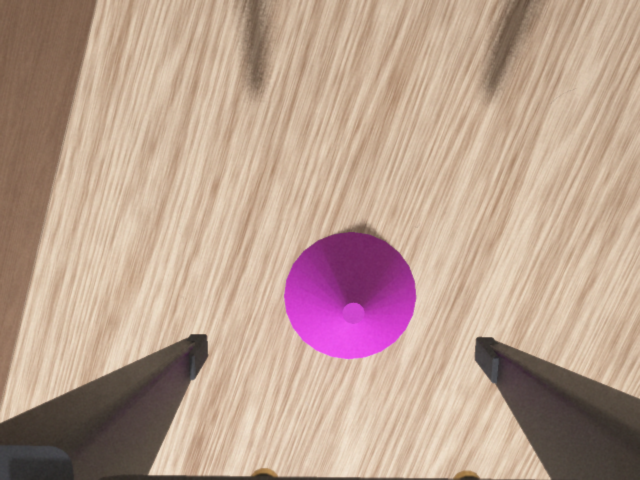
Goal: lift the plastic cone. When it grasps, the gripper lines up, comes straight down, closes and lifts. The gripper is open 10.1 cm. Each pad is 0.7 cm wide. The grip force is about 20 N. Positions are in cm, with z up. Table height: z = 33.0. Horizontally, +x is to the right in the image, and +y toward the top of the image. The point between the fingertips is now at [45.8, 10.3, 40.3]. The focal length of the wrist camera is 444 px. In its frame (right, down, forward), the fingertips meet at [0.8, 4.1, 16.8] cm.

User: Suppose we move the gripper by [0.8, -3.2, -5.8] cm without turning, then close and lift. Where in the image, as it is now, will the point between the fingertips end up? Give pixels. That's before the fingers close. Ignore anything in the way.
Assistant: [351, 357]

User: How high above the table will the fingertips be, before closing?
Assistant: 1.5 cm

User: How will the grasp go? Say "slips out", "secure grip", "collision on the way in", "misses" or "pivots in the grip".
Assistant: misses

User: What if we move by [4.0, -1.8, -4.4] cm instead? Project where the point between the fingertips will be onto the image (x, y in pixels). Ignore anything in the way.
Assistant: [420, 344]

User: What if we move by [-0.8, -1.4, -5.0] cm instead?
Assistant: [321, 332]

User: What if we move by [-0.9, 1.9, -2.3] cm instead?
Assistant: [317, 282]

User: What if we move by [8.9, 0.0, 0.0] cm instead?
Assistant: [577, 347]

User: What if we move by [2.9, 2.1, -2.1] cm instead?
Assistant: [408, 279]

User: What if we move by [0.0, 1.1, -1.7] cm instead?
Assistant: [339, 306]

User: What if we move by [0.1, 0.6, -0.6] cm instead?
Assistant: [343, 326]

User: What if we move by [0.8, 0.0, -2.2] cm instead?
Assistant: [357, 325]
